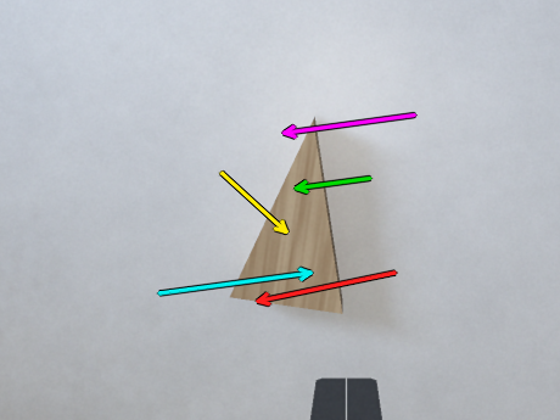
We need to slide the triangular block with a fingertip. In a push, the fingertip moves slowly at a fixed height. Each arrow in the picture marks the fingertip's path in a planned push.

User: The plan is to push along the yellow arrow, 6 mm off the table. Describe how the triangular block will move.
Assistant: It slides along with almost no turn.
